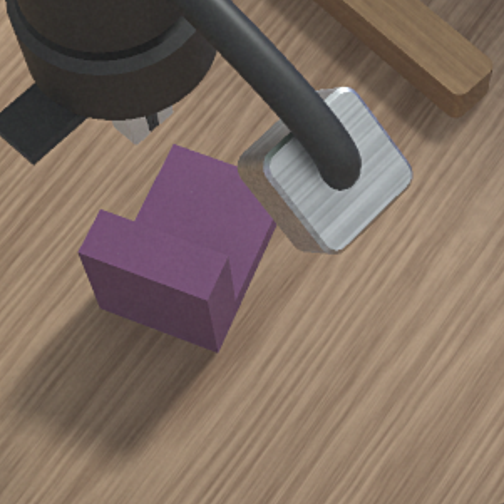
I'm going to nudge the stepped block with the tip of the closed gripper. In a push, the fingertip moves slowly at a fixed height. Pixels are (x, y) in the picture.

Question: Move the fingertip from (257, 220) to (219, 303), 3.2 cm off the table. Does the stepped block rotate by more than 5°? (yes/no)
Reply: yes
